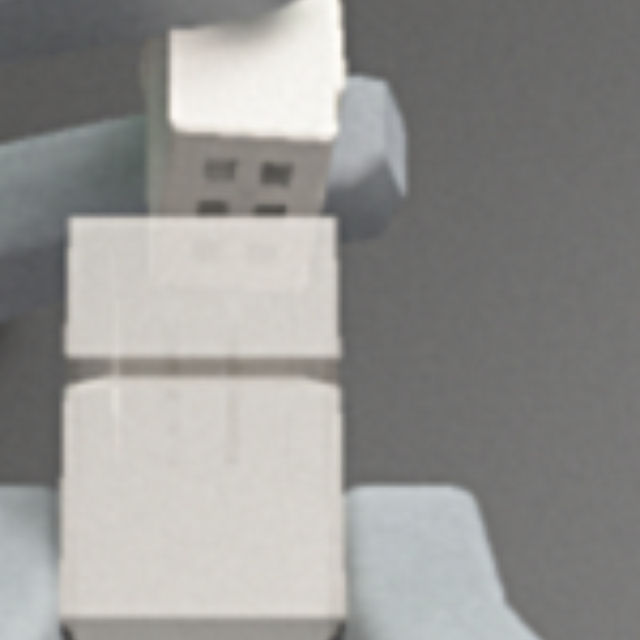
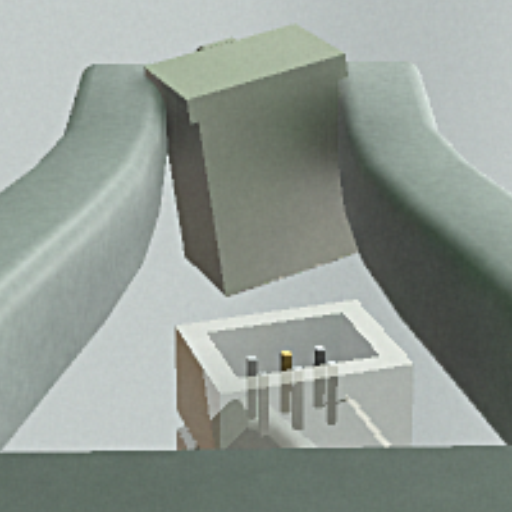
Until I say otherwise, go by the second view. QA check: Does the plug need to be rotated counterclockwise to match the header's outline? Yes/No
No
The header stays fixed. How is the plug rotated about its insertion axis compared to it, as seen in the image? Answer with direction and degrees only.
counterclockwise 6 degrees
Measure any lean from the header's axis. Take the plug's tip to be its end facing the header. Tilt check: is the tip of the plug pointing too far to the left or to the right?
right
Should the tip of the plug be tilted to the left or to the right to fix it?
The tip should be tilted to the left.
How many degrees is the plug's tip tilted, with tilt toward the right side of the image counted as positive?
7°
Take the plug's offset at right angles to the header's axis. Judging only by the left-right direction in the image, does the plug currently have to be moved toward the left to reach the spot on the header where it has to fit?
No
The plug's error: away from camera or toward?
Away from the camera.
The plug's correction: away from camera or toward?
Toward the camera.
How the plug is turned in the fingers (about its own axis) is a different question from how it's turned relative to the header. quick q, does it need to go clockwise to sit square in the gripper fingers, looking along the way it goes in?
yes
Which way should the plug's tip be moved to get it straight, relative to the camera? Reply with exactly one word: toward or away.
toward
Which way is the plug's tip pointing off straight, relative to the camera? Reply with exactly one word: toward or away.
away
